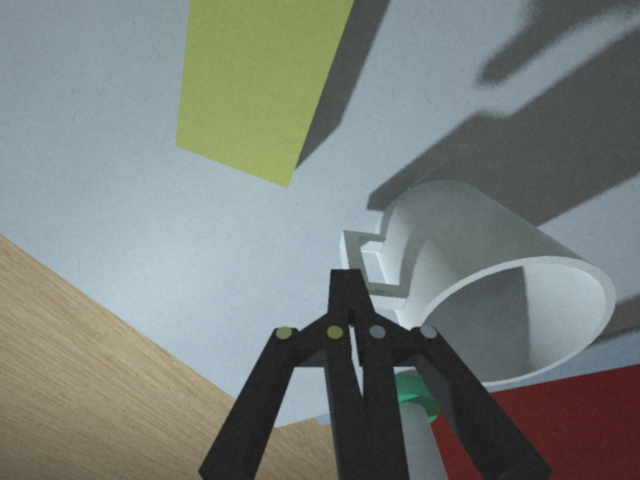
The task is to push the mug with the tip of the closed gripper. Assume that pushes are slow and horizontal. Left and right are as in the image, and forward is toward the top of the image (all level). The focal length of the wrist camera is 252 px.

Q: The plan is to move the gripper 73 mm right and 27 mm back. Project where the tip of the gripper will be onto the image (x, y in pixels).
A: (492, 320)

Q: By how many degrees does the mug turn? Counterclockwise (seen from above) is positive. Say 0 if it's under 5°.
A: 0
